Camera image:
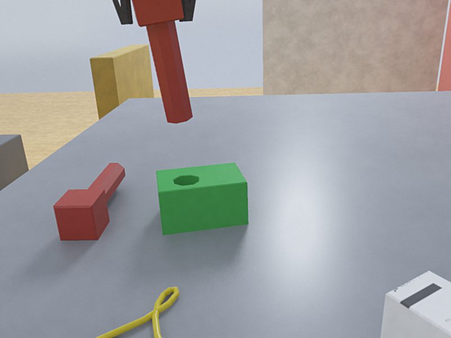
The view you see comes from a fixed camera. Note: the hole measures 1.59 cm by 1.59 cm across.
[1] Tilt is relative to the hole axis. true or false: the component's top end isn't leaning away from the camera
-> true
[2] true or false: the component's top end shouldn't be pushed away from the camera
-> false
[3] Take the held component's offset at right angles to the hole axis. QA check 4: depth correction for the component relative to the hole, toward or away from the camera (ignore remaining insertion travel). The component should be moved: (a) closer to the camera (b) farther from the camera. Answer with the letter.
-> a
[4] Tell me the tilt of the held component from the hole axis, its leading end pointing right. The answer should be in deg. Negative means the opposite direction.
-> 6.4
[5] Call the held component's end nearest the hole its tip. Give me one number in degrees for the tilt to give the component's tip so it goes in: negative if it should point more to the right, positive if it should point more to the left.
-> +6.4°
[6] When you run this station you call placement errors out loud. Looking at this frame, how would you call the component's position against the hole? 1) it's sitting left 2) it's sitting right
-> 1
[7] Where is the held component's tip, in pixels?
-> (179, 117)
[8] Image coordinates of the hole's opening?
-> (186, 180)
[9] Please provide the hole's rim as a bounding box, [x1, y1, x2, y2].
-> [173, 174, 199, 185]
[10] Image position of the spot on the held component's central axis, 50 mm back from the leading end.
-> (162, 33)
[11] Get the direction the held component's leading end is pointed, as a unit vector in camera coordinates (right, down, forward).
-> [0.13, 0.85, 0.51]
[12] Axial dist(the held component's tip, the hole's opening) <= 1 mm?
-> no
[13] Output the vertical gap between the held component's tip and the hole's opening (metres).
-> 0.0381 m
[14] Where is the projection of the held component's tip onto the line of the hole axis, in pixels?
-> (181, 120)
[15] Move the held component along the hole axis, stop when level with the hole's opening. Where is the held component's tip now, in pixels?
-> (184, 176)
